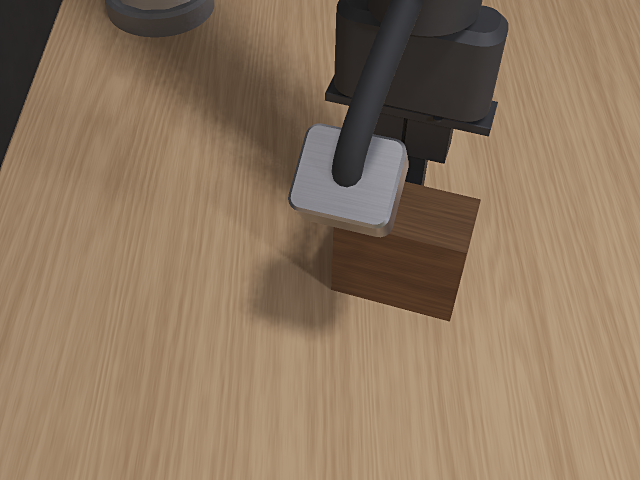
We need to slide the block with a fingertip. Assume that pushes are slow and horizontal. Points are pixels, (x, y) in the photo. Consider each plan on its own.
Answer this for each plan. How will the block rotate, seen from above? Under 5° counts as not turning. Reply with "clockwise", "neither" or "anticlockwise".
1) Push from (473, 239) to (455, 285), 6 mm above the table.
clockwise
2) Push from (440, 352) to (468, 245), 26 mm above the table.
anticlockwise
